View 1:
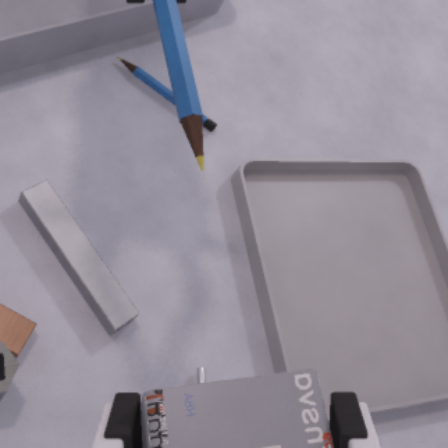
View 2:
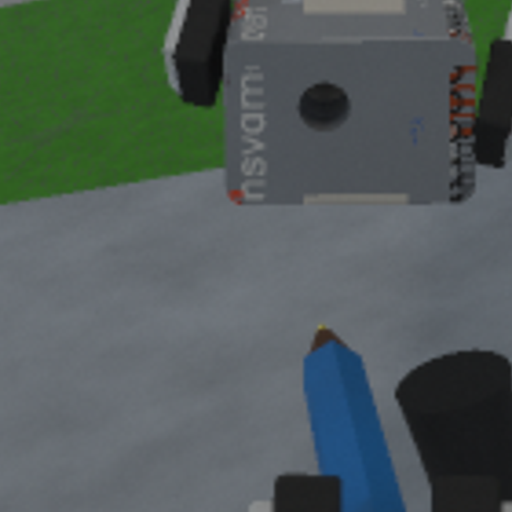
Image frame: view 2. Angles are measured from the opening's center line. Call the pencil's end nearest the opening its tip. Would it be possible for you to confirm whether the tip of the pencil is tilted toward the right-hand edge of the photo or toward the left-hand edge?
It is tilted toward the left-hand edge.
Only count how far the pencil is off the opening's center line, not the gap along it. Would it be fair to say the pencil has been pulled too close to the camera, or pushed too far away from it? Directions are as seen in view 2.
pushed
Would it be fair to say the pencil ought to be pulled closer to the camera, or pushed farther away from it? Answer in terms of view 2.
pulled
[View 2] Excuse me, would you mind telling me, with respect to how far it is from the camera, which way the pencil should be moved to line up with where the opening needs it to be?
Nearer the camera
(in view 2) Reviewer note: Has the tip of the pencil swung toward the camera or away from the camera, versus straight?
The tip has swung 8° away from the camera.
